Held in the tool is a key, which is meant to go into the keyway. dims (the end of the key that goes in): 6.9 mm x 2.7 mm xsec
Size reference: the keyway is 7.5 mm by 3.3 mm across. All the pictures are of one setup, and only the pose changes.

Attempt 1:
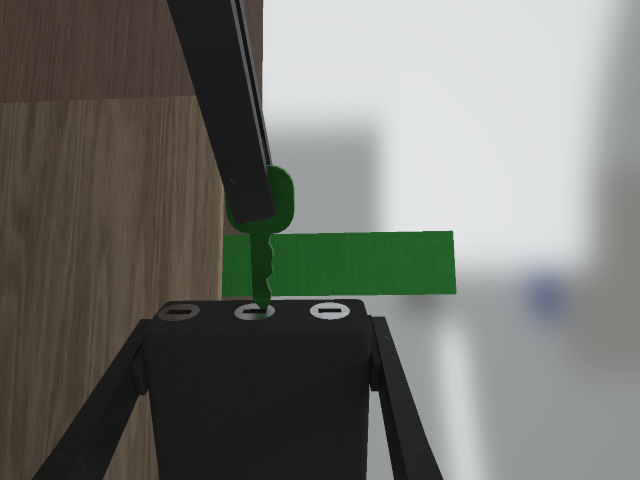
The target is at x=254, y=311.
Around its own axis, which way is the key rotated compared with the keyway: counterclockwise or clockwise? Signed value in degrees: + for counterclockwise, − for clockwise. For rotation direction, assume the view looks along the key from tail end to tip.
-2
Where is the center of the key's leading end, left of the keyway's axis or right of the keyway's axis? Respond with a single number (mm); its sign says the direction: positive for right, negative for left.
3.2
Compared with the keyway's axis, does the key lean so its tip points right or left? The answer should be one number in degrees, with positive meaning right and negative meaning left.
0
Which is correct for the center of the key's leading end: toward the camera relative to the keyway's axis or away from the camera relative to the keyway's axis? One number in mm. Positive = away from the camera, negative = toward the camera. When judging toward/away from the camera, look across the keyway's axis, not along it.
2.6
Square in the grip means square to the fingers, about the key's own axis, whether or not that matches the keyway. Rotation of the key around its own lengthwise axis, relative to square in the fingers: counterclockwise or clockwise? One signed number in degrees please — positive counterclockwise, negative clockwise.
0
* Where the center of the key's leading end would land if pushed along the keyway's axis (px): x=264, y=307

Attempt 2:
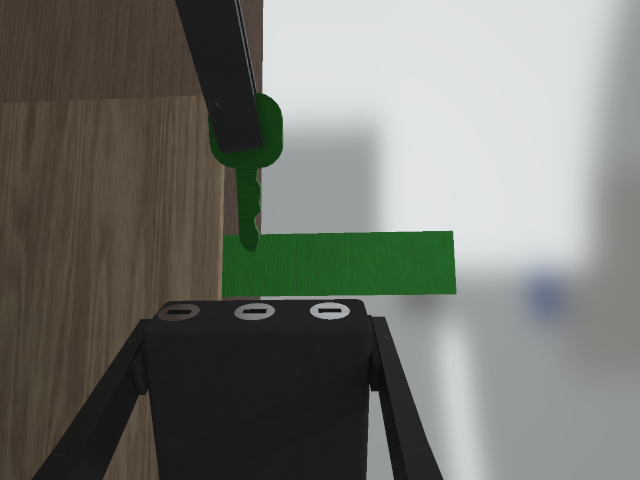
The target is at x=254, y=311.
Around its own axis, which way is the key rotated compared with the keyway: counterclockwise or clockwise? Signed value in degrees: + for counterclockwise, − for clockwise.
0
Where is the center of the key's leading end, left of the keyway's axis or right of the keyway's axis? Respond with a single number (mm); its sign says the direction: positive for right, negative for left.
0.0
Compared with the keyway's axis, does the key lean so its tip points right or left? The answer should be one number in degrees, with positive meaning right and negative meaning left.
0
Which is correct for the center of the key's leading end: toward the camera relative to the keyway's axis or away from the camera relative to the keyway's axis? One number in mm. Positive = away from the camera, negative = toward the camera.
0.0
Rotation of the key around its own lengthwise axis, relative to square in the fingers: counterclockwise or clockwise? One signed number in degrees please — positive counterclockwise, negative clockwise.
-2
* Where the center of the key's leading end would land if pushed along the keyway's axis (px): x=254, y=311

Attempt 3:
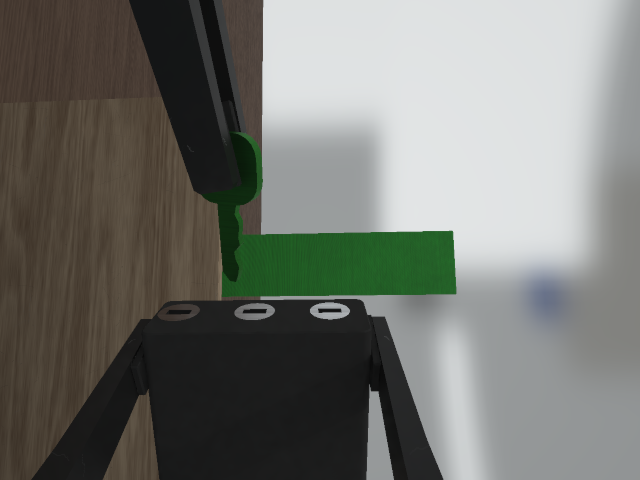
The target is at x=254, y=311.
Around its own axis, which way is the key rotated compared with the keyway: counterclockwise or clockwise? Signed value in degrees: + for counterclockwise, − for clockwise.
-19
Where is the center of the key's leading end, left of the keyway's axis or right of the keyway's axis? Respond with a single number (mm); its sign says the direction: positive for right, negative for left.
-5.7
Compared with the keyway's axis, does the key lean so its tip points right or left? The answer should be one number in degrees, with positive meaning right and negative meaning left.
1
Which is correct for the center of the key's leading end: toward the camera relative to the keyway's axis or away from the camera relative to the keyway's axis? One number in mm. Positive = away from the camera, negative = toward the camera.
3.2
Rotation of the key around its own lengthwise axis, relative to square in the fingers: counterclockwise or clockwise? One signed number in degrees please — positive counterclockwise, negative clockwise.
-9
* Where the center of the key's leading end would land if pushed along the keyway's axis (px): x=236, y=308

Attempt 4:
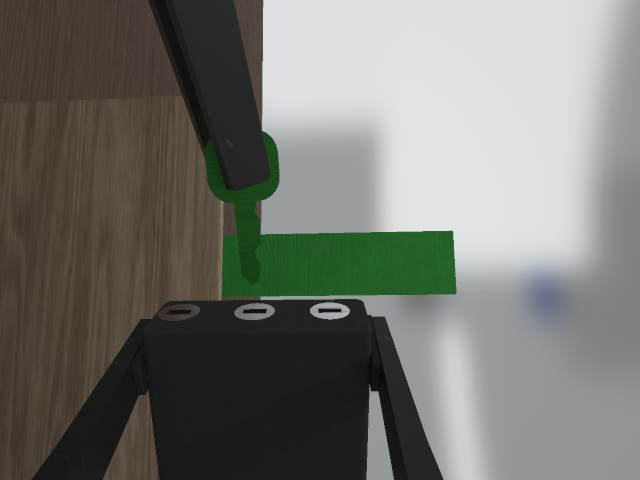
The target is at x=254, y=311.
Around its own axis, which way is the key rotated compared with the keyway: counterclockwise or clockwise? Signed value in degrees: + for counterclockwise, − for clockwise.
16
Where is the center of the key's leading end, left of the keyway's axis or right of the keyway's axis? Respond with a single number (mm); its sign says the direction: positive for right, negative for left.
0.1
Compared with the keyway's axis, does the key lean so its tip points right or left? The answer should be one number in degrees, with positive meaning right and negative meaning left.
3
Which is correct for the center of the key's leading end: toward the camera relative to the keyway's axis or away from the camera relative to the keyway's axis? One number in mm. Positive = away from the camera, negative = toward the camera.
-1.7
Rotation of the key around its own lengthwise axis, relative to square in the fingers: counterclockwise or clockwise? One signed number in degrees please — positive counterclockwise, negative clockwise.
-12
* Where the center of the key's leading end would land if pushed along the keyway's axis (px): x=255, y=313

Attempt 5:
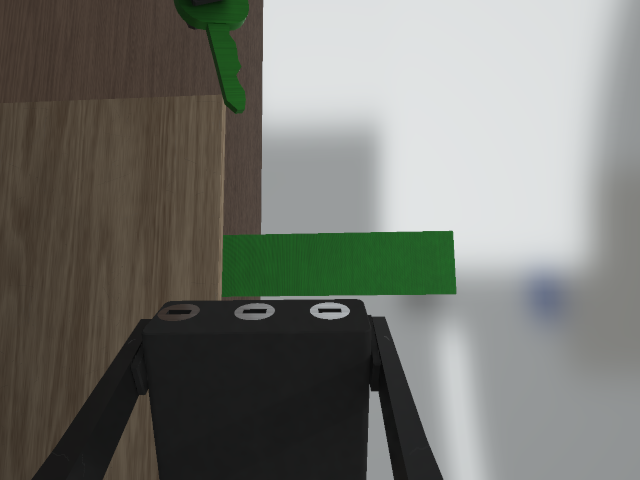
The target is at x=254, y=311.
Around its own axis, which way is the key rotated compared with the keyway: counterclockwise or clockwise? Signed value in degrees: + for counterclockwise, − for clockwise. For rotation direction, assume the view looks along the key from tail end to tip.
29
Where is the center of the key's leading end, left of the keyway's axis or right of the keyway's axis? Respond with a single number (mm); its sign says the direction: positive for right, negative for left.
-1.7
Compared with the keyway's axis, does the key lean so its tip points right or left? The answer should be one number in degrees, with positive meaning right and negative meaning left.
11
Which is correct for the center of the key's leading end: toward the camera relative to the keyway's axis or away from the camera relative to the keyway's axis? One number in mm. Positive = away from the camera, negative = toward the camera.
0.3
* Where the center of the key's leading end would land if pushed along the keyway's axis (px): x=249, y=311

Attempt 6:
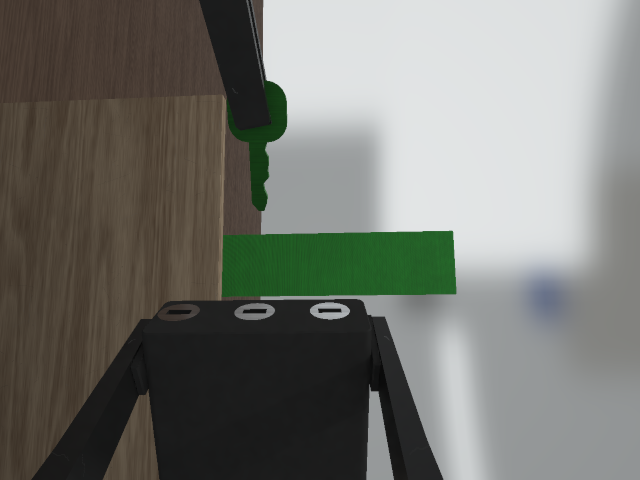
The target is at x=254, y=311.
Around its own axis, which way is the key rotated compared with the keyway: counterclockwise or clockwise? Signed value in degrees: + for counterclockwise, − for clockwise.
0
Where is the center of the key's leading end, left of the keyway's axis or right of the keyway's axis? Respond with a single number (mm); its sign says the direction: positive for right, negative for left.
3.9
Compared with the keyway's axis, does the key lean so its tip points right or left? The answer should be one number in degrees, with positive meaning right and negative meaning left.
0
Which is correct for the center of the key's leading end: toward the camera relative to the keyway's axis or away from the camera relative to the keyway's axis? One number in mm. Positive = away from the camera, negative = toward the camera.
32.1
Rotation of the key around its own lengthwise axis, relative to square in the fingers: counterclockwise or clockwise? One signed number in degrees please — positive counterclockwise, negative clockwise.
0
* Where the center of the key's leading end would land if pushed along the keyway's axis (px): x=264, y=277

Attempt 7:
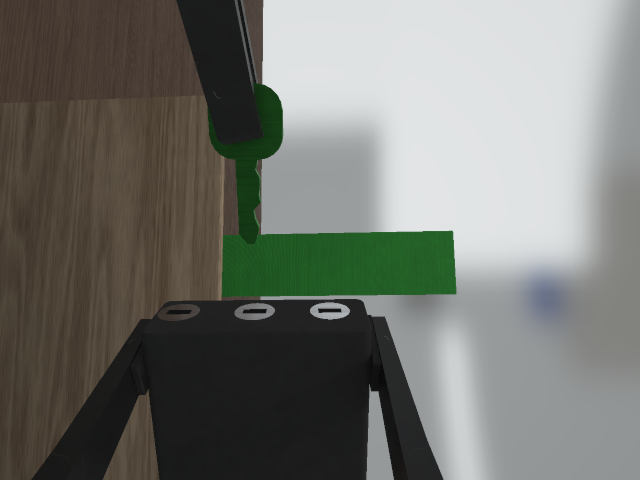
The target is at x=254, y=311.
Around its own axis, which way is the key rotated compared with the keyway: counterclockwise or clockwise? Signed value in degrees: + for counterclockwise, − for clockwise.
0
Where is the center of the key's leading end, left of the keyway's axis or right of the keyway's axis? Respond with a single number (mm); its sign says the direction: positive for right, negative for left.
0.0
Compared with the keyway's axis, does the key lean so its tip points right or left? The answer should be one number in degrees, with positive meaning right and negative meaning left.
0
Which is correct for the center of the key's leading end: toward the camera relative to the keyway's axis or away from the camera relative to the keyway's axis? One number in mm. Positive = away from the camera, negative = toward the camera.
0.0
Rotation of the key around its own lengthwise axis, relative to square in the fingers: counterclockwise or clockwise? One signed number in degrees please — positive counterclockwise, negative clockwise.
0
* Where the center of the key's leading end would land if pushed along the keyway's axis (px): x=254, y=311

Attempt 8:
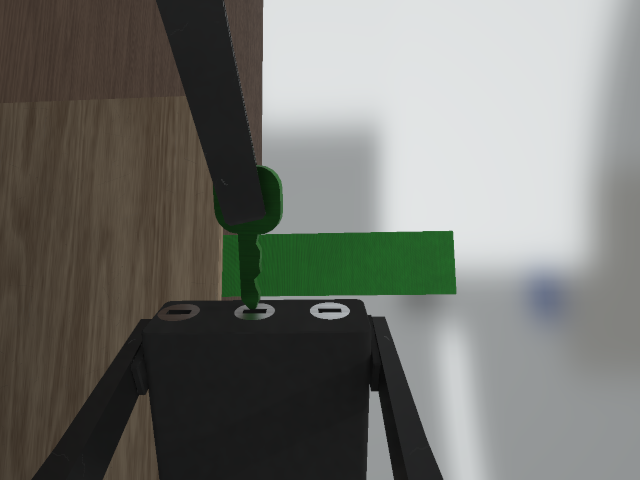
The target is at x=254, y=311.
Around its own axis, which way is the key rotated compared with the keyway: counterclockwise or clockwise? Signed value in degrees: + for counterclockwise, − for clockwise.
-9
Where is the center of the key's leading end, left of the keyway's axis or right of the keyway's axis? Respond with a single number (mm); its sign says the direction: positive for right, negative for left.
-0.4
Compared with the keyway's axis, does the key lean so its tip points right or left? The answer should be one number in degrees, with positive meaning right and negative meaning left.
0
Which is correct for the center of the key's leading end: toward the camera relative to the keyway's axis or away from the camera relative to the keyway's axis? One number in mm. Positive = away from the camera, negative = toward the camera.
2.9
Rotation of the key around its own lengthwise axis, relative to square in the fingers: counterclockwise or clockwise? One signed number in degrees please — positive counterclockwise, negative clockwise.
-16
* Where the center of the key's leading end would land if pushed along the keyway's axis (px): x=253, y=307
